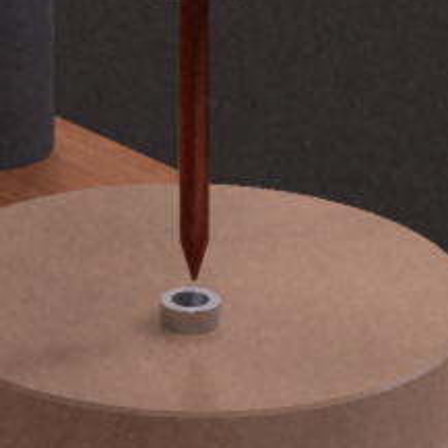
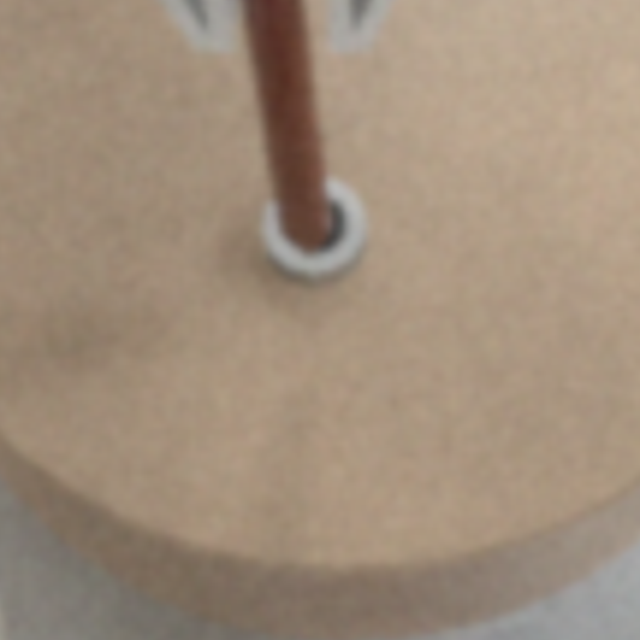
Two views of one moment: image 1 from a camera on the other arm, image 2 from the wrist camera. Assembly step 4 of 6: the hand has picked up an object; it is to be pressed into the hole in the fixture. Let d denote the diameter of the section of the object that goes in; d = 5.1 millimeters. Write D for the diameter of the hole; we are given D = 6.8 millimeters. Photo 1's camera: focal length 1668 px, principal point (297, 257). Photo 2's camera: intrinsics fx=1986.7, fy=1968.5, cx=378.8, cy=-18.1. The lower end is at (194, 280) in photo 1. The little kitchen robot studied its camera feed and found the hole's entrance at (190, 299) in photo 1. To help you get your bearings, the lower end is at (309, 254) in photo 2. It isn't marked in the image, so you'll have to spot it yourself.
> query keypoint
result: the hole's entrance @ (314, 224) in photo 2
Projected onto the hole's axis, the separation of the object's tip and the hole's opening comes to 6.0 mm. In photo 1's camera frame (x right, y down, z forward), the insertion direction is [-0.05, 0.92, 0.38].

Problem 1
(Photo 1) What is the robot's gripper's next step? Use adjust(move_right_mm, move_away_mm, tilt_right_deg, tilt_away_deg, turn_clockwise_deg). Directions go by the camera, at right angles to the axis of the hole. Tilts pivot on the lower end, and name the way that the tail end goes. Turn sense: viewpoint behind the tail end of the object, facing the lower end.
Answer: adjust(-0.6, 5.8, 1, 0, 0)
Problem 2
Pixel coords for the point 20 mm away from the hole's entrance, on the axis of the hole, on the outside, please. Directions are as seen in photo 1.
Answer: (193, 191)
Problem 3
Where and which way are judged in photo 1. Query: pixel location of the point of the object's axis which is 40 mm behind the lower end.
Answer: (194, 52)
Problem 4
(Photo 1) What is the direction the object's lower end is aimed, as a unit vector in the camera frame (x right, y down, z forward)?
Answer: [-0.02, 0.92, 0.38]
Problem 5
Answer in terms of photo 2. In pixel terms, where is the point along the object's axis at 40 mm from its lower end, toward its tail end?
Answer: (282, 67)
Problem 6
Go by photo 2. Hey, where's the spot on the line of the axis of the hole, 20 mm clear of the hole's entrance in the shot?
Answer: (309, 141)
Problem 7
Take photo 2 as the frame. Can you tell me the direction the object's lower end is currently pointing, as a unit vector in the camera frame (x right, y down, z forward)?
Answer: [0.02, 0.50, 0.86]
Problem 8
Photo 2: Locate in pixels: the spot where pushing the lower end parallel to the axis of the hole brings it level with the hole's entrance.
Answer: (310, 276)
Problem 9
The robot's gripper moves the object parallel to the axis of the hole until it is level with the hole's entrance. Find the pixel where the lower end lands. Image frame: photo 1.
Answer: (193, 312)
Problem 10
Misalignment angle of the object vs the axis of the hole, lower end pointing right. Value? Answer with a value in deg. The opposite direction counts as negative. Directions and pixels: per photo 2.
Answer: 1
